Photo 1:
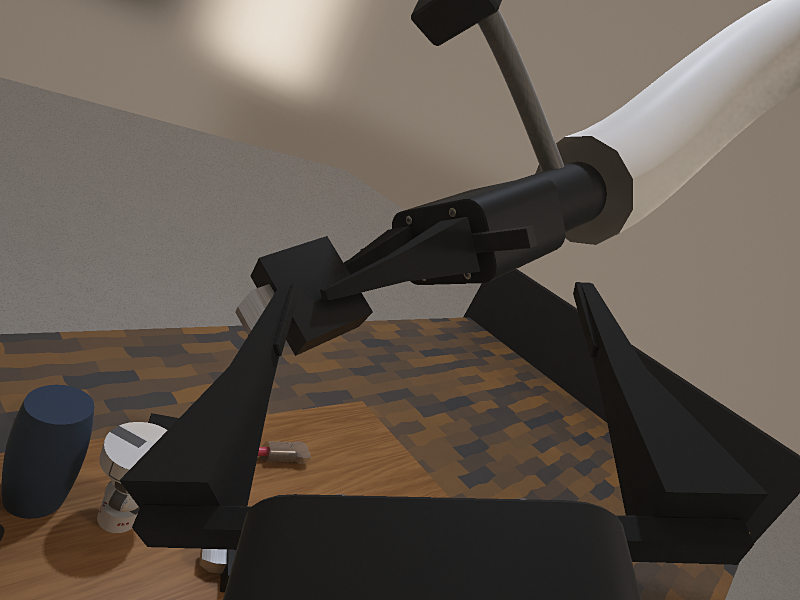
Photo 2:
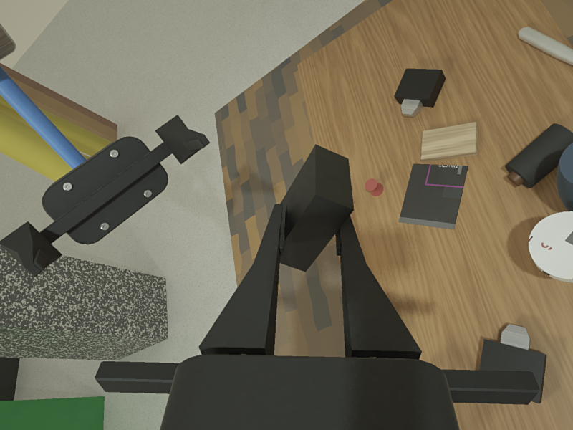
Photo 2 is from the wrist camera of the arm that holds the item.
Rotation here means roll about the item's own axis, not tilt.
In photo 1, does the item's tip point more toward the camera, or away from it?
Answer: Toward
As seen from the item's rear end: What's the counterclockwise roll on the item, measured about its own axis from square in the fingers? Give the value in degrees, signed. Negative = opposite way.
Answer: -27.5
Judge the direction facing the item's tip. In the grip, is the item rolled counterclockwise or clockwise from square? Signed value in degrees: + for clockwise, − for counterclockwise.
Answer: -27.5
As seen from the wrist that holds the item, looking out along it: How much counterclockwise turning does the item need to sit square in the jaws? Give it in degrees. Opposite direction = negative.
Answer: 27.5
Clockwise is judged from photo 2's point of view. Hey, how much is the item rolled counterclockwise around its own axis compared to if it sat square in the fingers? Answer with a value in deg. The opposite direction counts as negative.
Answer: -27.5
